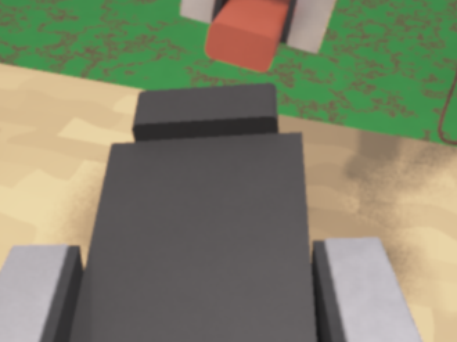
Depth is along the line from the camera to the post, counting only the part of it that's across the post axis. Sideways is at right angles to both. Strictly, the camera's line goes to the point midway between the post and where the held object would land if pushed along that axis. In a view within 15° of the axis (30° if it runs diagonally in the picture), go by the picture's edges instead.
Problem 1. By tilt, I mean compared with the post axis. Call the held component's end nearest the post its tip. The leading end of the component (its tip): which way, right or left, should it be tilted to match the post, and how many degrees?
Right, 14°
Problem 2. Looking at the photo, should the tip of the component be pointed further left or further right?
It should be pointed further right.
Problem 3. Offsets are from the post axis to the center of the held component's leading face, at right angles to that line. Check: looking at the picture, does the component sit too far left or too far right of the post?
Too far right
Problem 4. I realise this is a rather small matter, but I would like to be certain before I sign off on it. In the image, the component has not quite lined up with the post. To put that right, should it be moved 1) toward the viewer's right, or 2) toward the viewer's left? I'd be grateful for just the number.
2
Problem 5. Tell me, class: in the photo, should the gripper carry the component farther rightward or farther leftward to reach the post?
It should carry it farther leftward.
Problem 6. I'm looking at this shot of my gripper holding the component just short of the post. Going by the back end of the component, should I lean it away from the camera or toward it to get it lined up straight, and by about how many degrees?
Toward the camera, 8°
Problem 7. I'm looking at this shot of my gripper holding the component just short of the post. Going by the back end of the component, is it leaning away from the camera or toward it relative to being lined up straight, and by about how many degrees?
Away from the camera, 8°
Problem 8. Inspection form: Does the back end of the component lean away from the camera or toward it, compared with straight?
The back end leans 8° away from the camera.
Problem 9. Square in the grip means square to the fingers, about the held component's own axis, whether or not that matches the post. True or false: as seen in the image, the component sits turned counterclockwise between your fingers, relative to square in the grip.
True
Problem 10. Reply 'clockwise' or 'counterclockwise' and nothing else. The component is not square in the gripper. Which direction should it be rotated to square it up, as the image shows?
clockwise
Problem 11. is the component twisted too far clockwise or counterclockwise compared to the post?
counterclockwise
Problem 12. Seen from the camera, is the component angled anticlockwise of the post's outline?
Yes
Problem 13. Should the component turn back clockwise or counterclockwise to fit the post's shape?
clockwise
